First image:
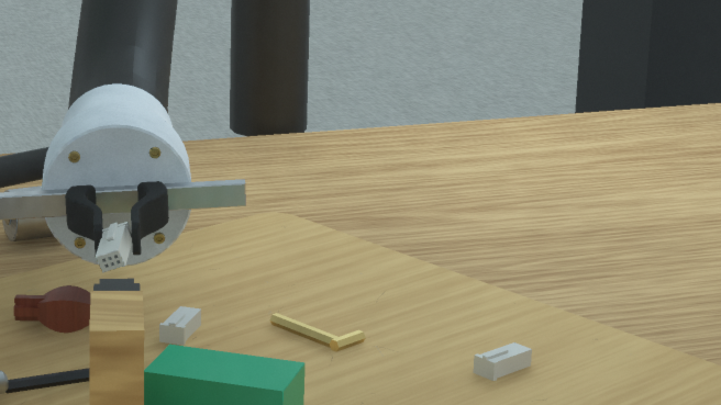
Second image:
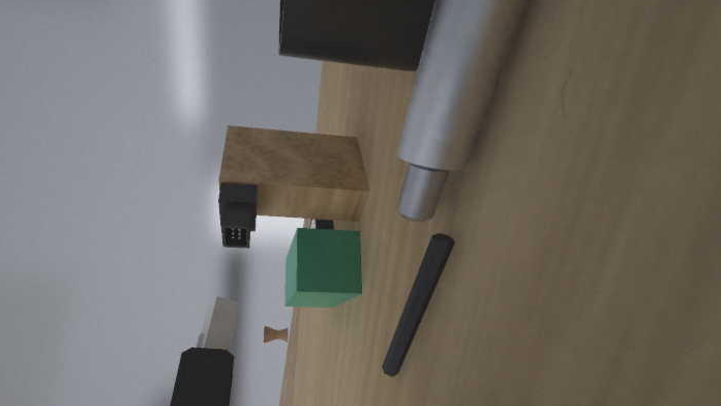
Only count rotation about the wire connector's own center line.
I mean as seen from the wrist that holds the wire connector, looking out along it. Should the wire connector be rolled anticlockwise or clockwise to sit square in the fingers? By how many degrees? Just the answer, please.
anticlockwise, 19°
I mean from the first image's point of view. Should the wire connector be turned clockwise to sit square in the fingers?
yes
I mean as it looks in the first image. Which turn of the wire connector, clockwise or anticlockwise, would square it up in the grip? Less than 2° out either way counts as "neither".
clockwise
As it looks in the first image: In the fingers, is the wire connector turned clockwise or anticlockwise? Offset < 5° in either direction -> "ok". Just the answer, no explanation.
anticlockwise
